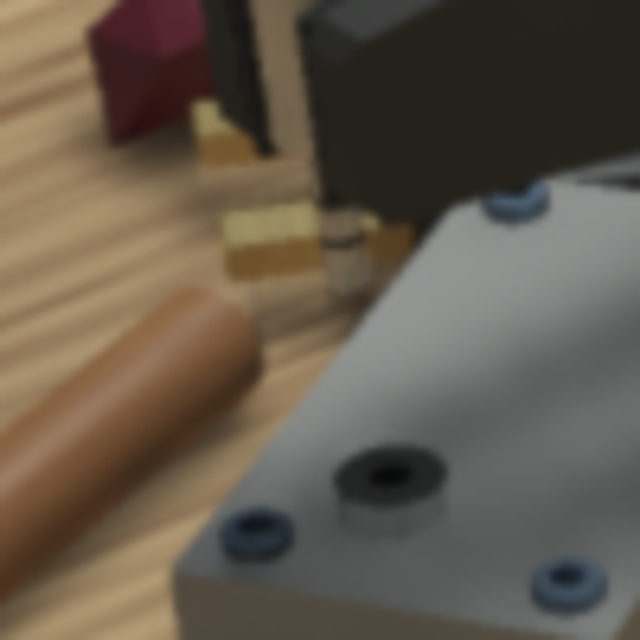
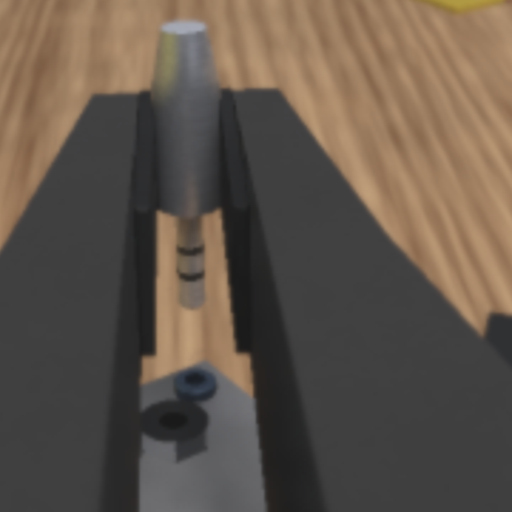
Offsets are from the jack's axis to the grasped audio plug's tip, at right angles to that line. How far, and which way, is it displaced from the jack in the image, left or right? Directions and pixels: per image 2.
2.9 mm right

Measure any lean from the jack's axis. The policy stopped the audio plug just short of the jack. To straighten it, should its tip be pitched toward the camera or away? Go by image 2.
Its tip should be pitched away from the camera.
